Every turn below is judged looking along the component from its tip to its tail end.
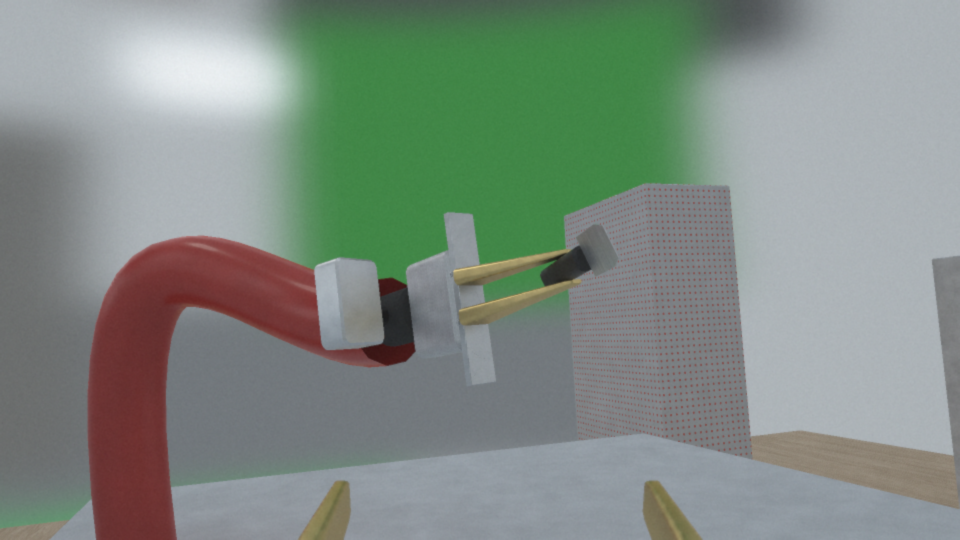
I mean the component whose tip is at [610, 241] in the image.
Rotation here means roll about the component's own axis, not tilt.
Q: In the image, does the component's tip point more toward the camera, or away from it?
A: Toward
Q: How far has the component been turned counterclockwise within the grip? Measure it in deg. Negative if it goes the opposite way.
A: 18
